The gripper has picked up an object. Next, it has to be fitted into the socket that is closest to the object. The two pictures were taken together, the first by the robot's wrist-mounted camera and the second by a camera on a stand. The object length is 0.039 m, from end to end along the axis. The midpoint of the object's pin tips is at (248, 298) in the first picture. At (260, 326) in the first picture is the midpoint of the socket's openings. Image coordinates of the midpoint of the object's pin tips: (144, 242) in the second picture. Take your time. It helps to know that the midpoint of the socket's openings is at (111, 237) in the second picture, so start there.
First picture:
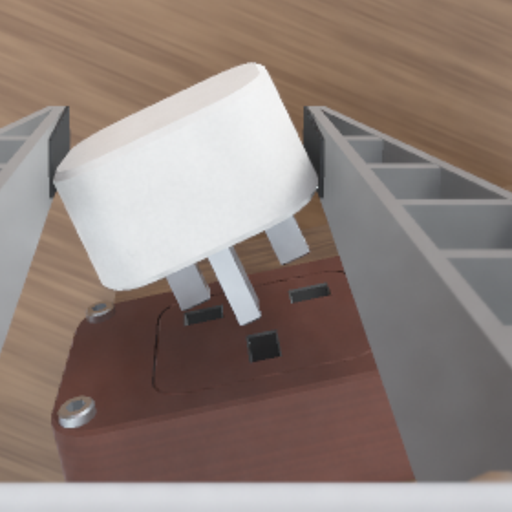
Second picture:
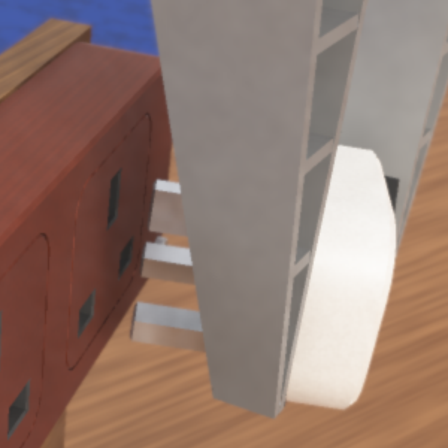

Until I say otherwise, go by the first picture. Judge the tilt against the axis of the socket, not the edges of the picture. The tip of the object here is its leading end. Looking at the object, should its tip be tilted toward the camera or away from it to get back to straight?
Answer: away
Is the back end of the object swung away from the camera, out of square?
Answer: Yes
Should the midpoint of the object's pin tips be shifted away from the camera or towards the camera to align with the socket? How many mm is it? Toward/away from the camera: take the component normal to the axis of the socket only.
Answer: towards, 0.1 mm
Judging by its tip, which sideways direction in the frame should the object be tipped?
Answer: Left
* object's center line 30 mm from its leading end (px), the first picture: (181, 157)
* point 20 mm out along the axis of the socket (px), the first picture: (237, 226)
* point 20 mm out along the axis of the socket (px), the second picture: (220, 261)
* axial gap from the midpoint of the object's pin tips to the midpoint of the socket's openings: 5.8 mm
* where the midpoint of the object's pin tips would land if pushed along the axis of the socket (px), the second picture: (112, 235)
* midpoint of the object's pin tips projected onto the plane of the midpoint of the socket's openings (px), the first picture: (255, 327)
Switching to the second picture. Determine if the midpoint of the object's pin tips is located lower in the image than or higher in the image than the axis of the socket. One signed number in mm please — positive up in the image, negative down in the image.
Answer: 0.4
